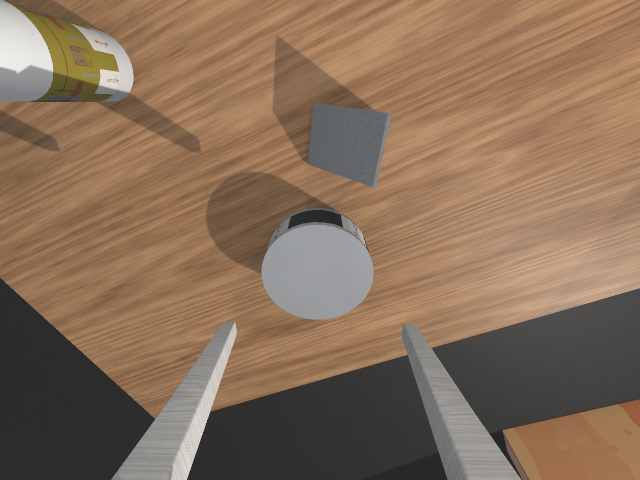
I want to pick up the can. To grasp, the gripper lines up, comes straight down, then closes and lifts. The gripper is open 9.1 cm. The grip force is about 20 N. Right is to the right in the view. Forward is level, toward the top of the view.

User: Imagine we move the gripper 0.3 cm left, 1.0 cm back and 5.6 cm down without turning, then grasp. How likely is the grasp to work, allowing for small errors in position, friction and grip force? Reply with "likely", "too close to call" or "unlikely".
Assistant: unlikely

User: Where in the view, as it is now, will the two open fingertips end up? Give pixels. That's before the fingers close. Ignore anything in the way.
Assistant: [253, 283] and [376, 284]

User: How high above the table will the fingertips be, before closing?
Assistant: 4.1 cm

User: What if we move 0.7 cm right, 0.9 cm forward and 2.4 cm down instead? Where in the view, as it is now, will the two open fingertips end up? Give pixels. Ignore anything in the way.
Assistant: [255, 288] and [404, 290]

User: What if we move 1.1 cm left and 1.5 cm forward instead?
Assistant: [210, 305] and [384, 306]

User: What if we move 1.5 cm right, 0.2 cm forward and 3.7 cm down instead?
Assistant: [273, 285] and [410, 286]

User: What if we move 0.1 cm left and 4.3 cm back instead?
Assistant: [243, 380] and [391, 382]
